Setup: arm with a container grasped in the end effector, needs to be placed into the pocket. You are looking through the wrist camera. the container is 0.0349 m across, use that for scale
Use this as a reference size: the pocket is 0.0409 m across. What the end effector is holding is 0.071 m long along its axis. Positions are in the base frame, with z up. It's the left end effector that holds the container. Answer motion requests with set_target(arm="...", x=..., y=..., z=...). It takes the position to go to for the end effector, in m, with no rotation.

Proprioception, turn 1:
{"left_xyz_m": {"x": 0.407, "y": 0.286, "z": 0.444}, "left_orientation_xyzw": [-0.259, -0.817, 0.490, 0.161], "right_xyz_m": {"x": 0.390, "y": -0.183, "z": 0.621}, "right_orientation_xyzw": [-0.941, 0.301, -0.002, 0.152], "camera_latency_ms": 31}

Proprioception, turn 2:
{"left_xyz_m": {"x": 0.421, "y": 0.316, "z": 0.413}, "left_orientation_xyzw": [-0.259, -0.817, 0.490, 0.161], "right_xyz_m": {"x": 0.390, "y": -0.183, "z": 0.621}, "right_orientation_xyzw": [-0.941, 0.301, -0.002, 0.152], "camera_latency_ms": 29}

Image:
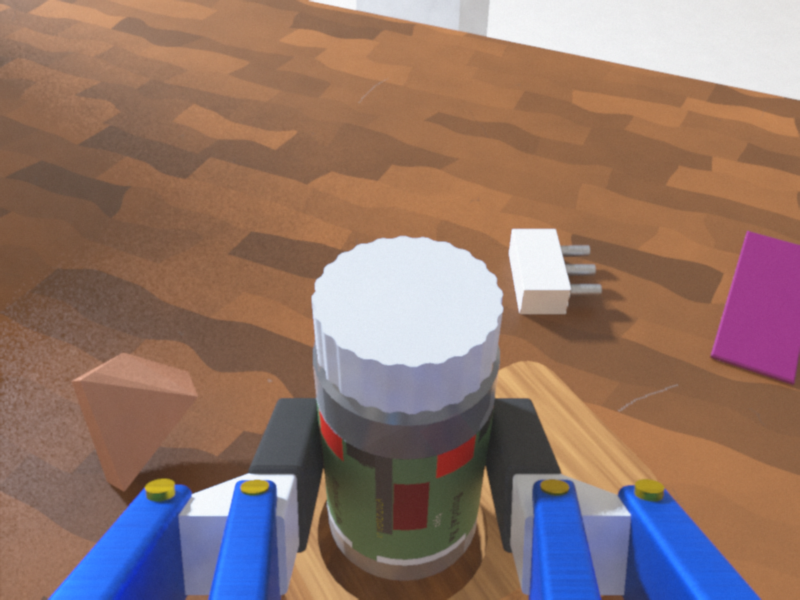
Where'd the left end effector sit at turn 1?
{"x": 0.407, "y": 0.286, "z": 0.444}
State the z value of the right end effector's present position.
0.621 m
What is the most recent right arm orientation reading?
[-0.941, 0.301, -0.002, 0.152]
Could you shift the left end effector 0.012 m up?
set_target(arm="left", x=0.421, y=0.316, z=0.425)
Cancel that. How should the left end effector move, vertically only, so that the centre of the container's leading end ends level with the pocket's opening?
set_target(arm="left", x=0.421, y=0.316, z=0.409)
